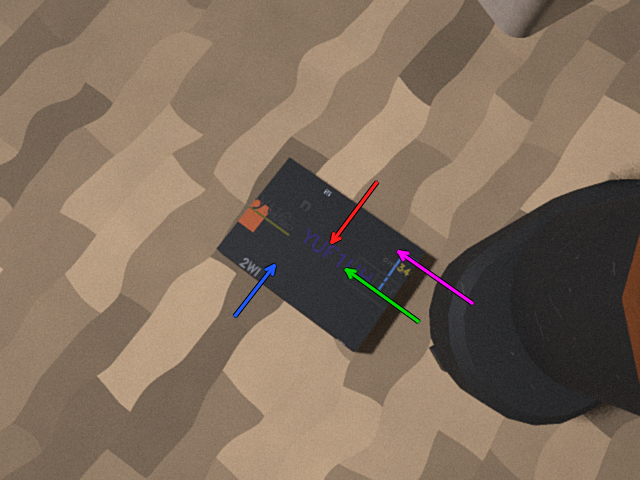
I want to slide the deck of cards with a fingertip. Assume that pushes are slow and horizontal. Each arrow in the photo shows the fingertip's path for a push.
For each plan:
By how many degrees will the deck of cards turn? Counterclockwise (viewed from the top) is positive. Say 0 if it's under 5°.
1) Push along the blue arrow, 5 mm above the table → -16
